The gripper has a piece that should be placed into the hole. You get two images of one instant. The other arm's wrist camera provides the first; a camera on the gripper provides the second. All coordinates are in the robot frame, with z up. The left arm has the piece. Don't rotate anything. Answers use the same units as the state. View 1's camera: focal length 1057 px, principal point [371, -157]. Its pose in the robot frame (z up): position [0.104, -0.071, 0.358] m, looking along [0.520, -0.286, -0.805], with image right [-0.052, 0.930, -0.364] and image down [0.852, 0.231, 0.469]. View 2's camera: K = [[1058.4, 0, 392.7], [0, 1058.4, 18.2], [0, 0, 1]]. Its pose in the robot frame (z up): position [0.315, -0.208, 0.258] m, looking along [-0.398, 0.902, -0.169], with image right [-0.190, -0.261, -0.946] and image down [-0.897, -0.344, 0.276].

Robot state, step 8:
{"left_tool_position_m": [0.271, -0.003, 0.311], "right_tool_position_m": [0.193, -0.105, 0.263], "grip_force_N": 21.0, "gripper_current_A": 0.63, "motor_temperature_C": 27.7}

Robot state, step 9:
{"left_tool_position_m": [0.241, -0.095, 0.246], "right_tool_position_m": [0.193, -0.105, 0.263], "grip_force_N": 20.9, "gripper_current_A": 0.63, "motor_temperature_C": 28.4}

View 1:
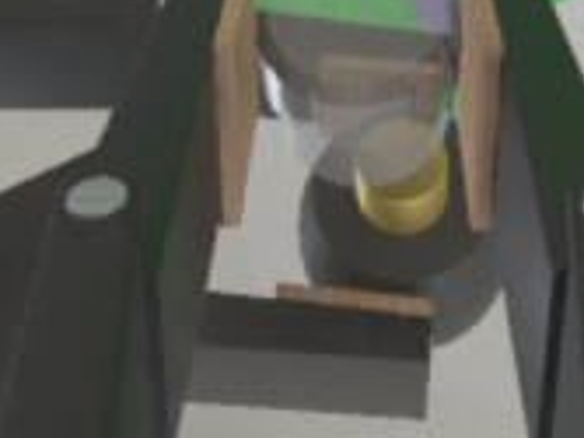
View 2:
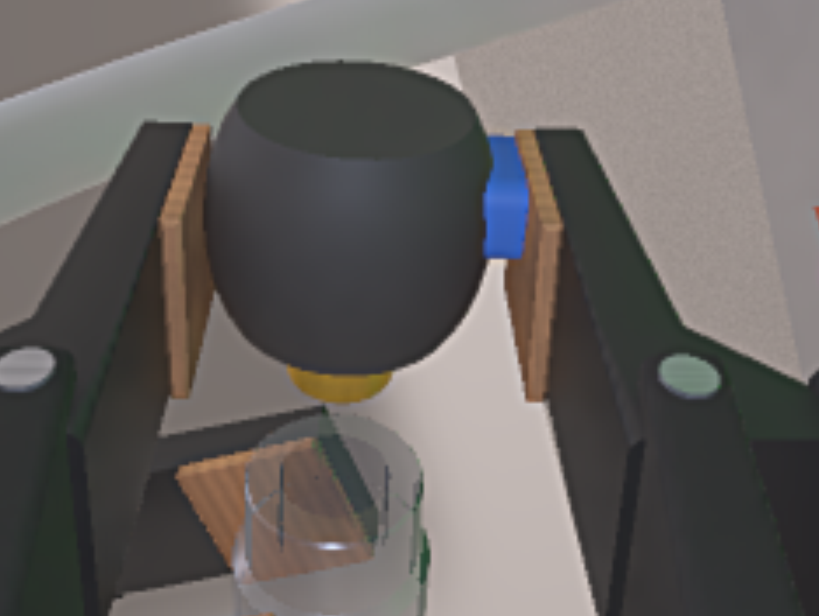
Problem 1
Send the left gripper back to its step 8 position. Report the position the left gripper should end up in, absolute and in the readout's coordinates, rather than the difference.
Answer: [0.271, -0.003, 0.311]
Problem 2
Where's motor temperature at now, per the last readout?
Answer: 28.4 C
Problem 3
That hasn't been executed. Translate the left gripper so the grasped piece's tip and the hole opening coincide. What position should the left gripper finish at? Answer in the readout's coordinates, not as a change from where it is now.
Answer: [0.229, -0.099, 0.250]
